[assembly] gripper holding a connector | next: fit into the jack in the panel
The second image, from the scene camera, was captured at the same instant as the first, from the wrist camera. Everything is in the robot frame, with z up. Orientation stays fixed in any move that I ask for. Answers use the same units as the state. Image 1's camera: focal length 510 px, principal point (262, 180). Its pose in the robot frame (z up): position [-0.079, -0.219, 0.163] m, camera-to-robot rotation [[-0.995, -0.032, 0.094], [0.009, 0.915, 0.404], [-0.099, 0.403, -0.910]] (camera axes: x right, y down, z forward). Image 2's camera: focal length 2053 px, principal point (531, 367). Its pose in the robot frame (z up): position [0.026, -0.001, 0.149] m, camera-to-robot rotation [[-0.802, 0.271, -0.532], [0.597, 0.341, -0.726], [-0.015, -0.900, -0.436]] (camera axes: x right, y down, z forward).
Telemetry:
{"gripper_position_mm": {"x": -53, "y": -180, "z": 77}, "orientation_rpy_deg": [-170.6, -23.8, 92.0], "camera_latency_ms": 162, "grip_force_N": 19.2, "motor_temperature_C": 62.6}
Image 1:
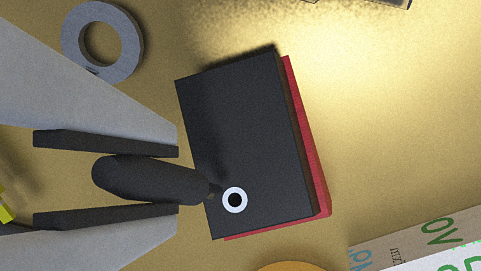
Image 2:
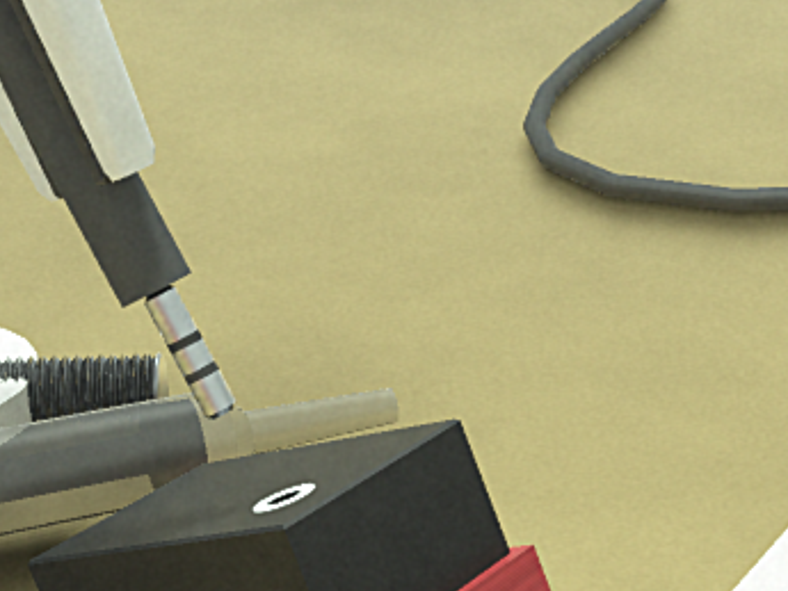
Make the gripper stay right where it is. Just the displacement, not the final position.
{"x": 0, "y": 0, "z": 0}
